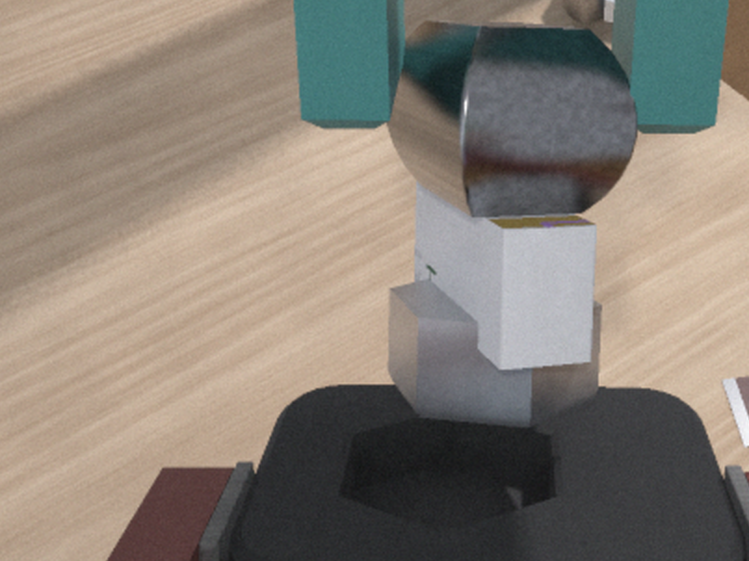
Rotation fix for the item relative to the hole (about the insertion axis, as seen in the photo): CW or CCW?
CW
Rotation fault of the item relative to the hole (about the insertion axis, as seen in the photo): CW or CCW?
CCW
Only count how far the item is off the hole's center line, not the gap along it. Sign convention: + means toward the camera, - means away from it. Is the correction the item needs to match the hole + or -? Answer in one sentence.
The correction is +.
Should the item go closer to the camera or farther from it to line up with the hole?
Closer
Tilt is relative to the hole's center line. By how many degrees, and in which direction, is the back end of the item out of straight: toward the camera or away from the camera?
6.6°, away from the camera
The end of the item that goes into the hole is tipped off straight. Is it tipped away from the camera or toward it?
toward
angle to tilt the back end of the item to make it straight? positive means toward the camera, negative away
+6.6°
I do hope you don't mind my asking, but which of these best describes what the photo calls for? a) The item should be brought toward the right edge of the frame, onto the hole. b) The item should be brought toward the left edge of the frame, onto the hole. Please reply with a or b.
b
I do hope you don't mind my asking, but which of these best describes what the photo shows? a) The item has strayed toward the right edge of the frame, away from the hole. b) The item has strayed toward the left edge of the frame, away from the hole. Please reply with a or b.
a
